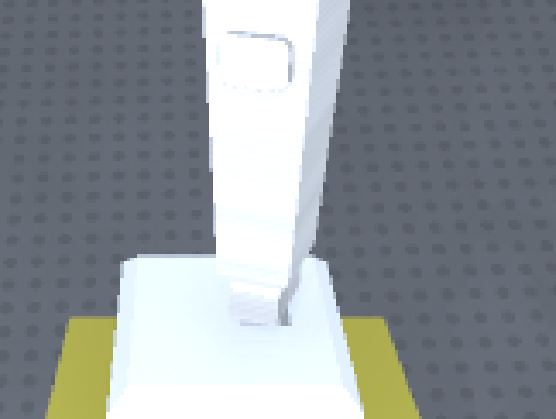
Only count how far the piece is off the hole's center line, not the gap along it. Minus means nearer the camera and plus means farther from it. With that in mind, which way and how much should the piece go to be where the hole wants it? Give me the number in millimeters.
+2.0 mm
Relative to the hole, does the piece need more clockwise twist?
No.
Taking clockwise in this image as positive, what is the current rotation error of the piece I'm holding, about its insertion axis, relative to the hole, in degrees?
+22°
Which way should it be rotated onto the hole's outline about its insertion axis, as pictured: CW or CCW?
CCW
